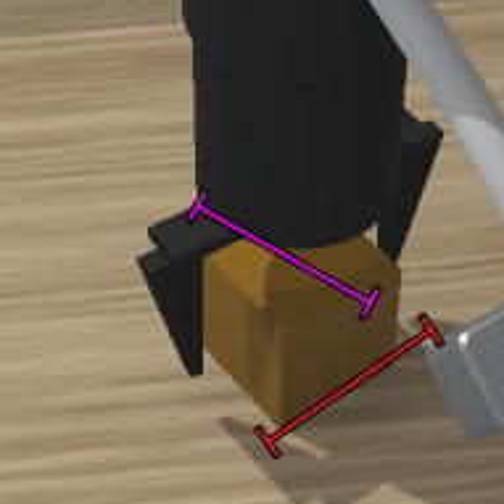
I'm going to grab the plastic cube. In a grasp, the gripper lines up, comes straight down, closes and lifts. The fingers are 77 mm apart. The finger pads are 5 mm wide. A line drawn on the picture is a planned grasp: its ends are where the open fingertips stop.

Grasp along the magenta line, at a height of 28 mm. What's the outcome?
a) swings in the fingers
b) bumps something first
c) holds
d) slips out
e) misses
b
